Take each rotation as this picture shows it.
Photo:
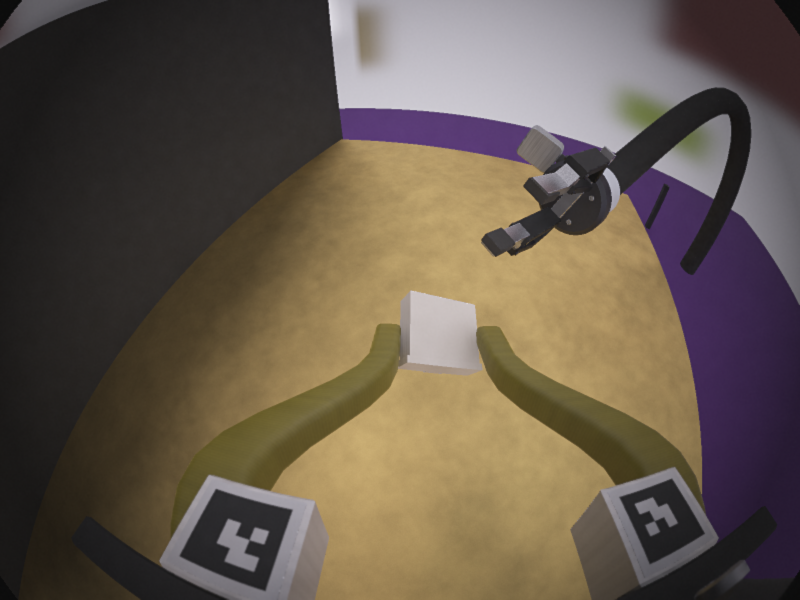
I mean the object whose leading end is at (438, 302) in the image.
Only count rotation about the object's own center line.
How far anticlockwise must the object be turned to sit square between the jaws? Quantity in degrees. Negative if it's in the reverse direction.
+24
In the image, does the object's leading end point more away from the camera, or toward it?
away
